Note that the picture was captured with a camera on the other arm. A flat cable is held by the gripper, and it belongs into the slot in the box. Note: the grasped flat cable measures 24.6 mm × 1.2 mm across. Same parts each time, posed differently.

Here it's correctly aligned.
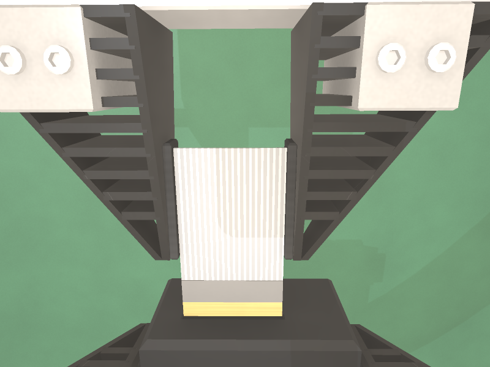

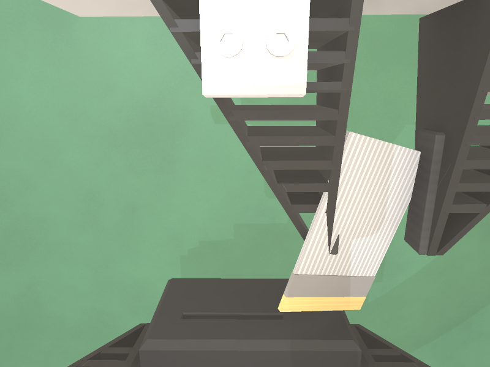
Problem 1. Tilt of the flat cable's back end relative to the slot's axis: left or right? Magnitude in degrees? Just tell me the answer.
Right, 17.0°
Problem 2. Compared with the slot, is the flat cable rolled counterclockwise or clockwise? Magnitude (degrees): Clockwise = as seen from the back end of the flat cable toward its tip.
Counterclockwise, 23.3°
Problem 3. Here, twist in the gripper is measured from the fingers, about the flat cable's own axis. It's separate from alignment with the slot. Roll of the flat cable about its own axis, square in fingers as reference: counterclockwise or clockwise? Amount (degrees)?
Counterclockwise, 23.2°

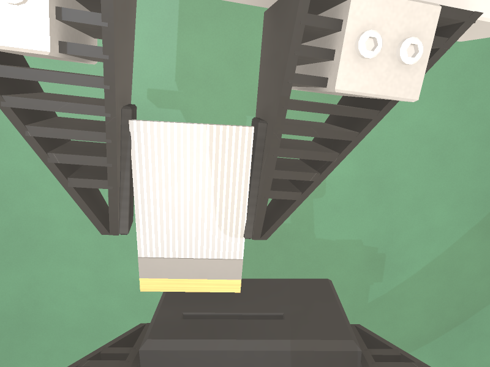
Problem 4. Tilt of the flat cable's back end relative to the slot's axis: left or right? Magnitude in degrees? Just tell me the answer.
Right, 3.4°
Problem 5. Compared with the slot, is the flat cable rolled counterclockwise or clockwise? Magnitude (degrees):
Counterclockwise, 4.4°
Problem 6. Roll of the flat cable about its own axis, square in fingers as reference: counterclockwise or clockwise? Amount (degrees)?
Clockwise, 5.4°

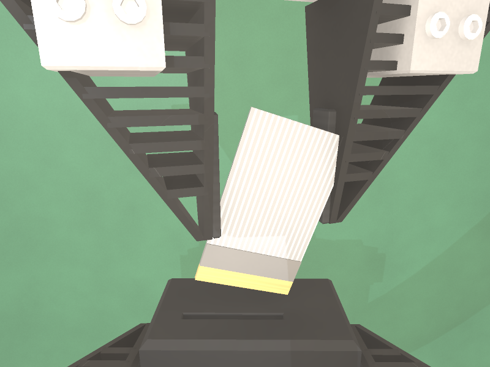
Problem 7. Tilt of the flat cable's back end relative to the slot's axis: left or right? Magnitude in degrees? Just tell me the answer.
Right, 18.5°
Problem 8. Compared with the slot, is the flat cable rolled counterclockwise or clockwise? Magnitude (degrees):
Counterclockwise, 12.2°
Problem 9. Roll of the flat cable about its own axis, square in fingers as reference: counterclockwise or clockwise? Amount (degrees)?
Clockwise, 6.5°

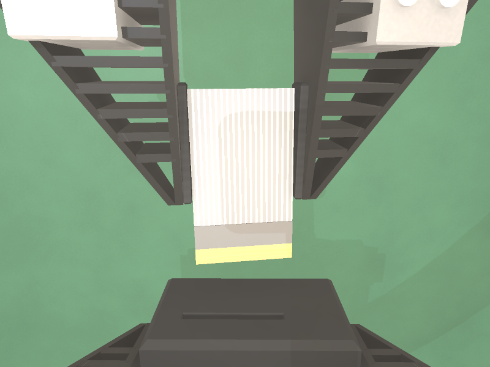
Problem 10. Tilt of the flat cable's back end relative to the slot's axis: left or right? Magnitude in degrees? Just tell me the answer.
Left, 0.5°
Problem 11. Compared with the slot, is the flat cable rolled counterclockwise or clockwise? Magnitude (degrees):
Counterclockwise, 8.0°
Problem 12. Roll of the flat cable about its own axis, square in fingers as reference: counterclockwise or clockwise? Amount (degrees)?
0.0°

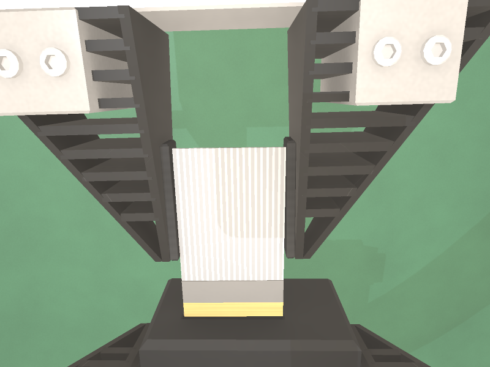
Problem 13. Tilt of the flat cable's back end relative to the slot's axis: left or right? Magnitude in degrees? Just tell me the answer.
Left, 0.5°
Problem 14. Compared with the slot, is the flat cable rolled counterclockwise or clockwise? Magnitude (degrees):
0.0°
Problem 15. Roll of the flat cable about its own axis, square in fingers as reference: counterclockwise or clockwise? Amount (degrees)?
0.0°

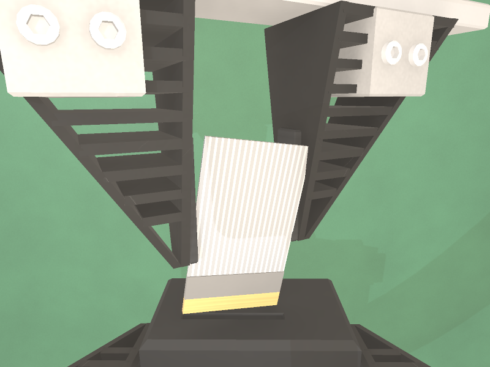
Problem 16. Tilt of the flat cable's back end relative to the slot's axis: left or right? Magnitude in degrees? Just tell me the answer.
Right, 9.4°
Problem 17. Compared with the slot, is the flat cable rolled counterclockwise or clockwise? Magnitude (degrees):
Counterclockwise, 20.2°
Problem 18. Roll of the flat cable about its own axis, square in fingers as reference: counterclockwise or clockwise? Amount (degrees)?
Clockwise, 7.1°

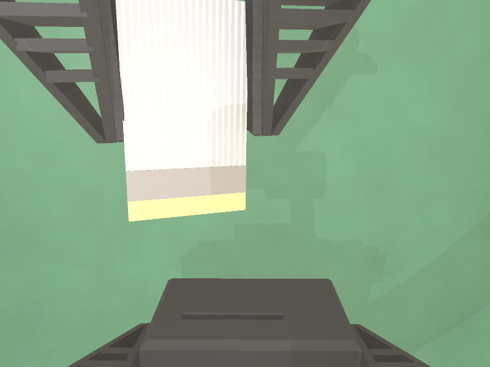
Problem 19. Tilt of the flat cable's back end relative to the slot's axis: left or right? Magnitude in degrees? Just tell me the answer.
Right, 1.7°
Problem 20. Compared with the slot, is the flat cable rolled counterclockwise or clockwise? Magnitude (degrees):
Counterclockwise, 22.5°
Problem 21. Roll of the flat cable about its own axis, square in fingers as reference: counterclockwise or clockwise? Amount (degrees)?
Counterclockwise, 11.0°
